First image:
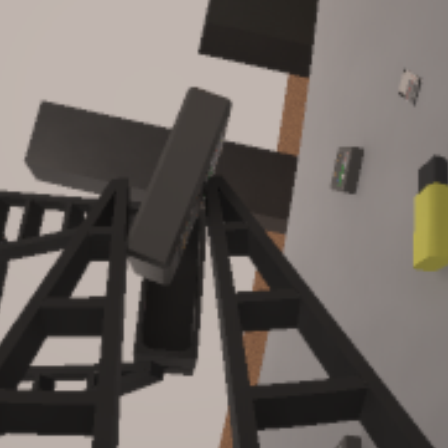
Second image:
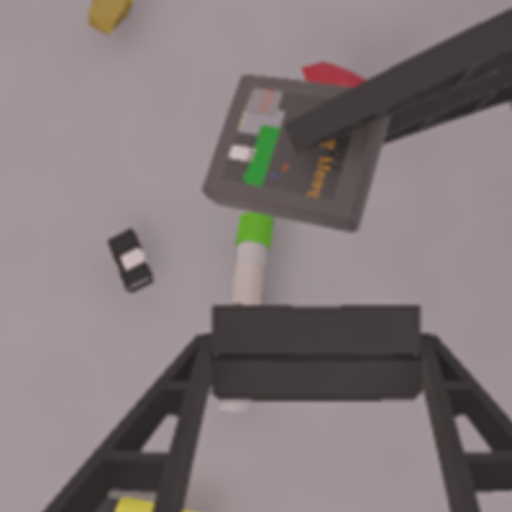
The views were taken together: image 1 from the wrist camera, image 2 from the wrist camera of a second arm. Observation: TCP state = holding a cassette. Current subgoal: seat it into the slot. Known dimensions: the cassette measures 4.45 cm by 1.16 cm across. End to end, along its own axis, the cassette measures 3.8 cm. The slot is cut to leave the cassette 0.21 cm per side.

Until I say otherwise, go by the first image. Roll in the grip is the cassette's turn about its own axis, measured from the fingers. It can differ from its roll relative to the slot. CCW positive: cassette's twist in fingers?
-23°

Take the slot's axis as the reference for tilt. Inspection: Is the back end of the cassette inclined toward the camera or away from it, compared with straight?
The back end is inclined 16° toward the camera.

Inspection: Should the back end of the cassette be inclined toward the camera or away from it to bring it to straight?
The back end should be inclined 16° away from the camera.

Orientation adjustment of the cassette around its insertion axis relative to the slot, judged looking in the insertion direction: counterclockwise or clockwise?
counterclockwise

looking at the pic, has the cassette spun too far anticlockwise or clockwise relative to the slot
clockwise

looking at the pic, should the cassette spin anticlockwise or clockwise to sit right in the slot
anticlockwise

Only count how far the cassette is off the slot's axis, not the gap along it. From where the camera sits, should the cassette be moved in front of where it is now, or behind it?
in front

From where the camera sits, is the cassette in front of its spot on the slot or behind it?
behind
